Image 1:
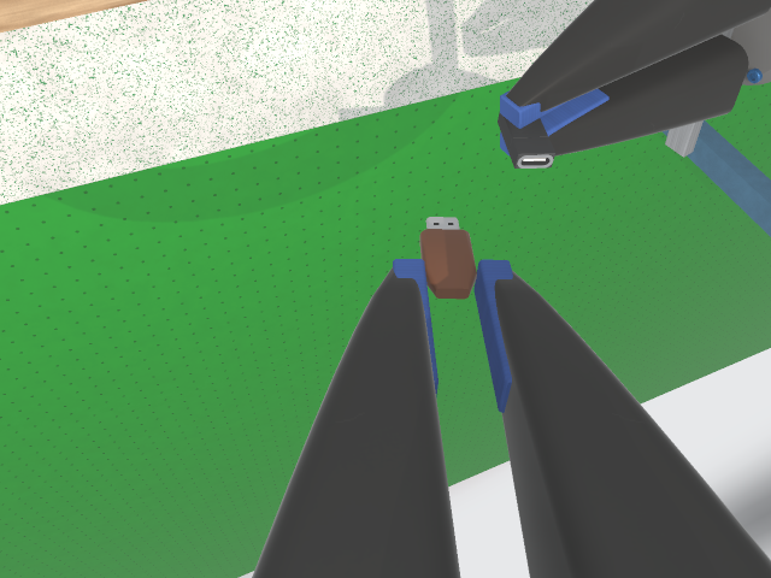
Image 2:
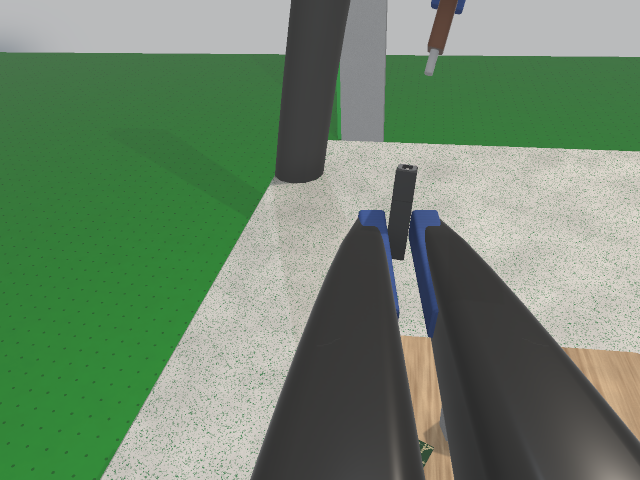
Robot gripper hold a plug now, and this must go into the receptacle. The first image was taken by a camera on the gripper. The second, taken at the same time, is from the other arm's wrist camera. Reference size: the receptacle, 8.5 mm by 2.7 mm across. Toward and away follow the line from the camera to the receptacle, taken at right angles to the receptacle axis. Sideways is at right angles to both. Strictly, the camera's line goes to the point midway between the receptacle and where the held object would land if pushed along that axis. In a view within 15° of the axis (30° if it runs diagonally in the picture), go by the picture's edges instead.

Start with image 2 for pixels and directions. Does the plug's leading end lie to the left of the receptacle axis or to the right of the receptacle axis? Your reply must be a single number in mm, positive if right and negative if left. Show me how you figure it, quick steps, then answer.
Tip at [428, 74], receptacle at [407, 167]
Gap along the axis ≈ 24.8 mm
Pushed straight in, it lands at [416, 154]
Its miss has a component of 7.0 px right
Scale that way ≈ 3.47 px/mm
Offset = 7.0 / 3.47 = 2.0 mm
Answer: 2.0
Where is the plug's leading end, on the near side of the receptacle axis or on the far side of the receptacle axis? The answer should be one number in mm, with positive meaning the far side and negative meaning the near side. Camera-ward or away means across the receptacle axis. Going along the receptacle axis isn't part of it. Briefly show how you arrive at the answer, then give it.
Image 2: tip at [428, 74], receptacle at [407, 167]
Image 1: tip at [441, 220], receptacle at [535, 161]
Let g be the gap along the axis, d the offset away from image 2's camera, and s the offset to the right in image 2
s ≈ 2.0 mm
In image 2 it looks 28.8 mm out along the axis: 0.99 g + 0.13 d = 28.8
In image 1 it looks -26.9 mm across the axis (right is positive): -0.88 d + 0.47 s = -26.9
Solving: g = 24.9 mm, d = 31.6 mm
Answer: 31.6
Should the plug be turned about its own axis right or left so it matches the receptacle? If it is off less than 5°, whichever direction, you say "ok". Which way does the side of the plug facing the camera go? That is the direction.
ok
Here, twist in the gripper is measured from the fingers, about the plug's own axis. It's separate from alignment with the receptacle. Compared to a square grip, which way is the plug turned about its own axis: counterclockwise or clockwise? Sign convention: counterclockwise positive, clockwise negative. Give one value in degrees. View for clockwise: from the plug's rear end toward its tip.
0
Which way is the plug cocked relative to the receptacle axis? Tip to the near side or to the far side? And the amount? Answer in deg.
Near side, 5°
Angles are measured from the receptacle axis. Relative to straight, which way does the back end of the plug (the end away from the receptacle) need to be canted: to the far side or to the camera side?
Camera side
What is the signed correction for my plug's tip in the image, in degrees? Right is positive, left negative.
8°
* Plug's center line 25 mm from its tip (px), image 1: [451, 284]
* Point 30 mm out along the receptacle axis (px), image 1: [565, 233]
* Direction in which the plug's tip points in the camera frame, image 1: [-0.02, -0.65, 0.76]
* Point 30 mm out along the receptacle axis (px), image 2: [424, 47]
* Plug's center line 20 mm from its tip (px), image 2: [447, 6]
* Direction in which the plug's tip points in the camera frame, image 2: [-0.24, 0.95, 0.21]
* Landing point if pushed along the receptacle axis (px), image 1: [428, 160]
